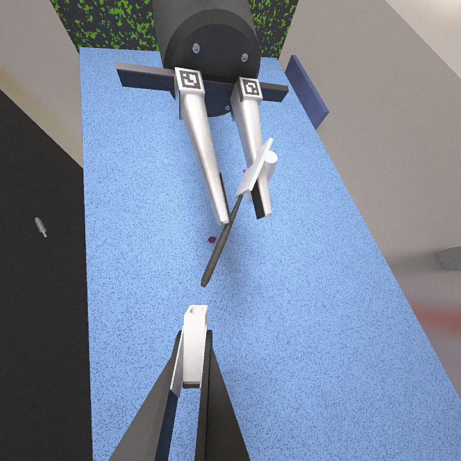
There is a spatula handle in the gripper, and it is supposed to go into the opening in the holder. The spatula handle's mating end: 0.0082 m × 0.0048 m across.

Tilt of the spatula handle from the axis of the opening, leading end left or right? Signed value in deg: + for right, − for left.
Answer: -23
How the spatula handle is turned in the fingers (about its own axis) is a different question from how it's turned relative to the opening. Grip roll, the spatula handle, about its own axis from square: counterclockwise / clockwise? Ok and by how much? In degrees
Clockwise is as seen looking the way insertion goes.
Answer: Unclear from this view: somewhere between 21° clockwise and 18° counterclockwise. I'd look again from closer, or from another side.
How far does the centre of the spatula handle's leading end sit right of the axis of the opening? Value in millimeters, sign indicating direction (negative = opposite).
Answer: 4
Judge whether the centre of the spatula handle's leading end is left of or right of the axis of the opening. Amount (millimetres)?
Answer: right, 4 mm
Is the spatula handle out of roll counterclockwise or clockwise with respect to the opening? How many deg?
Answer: Can't tell exactly from this view: probably between 8° clockwise and 31° counterclockwise. I'd look again from closer, or from another side.
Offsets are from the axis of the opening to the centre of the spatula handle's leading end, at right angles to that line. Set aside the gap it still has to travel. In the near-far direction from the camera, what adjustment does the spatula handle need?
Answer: Move it nearer the camera.
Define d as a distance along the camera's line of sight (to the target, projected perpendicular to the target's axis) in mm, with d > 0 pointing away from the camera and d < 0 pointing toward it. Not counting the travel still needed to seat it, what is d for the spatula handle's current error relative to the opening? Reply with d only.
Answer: 6
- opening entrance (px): (196, 309)
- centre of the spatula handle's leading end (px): (202, 285)
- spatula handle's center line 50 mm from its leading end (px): (230, 220)
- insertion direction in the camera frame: [0.00, 1.00, -0.08]
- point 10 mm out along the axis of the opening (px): (196, 293)
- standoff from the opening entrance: 13 mm
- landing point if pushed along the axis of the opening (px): (202, 305)
